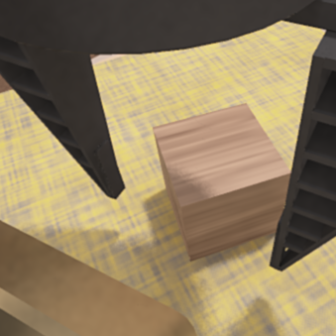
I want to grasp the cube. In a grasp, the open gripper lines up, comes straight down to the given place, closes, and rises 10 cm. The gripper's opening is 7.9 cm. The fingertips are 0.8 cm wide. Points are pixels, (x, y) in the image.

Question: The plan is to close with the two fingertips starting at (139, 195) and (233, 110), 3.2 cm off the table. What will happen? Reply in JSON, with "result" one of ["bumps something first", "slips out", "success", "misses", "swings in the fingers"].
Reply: {"result": "slips out"}
